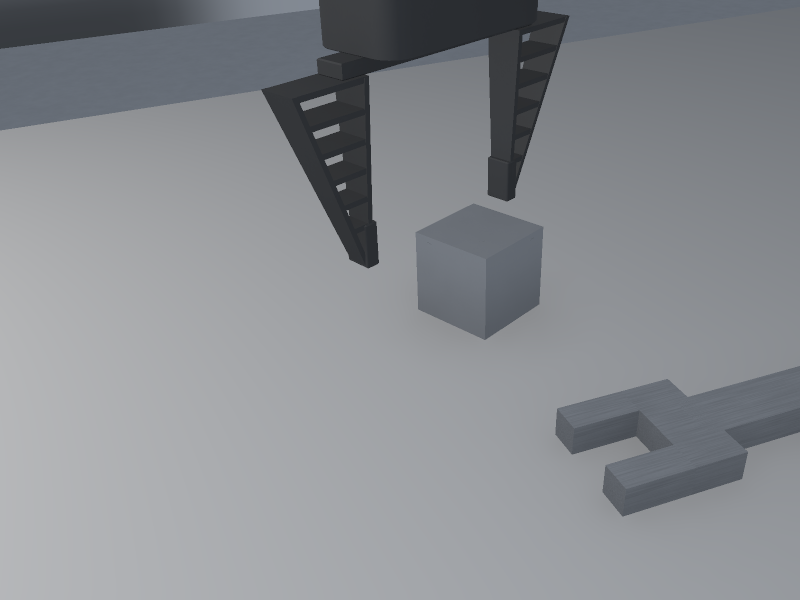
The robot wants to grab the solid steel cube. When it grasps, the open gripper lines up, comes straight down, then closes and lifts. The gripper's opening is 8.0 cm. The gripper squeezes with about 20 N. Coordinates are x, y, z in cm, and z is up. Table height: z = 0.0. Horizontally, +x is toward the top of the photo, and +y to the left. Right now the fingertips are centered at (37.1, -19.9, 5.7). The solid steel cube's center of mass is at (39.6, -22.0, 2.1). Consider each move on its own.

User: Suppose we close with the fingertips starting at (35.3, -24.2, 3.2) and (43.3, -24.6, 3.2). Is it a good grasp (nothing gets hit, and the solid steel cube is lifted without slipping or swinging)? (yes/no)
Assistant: no

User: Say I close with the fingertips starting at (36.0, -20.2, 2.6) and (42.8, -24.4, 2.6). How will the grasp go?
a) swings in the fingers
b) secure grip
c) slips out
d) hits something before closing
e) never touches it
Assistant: b

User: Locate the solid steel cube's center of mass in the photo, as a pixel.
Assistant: (479, 269)
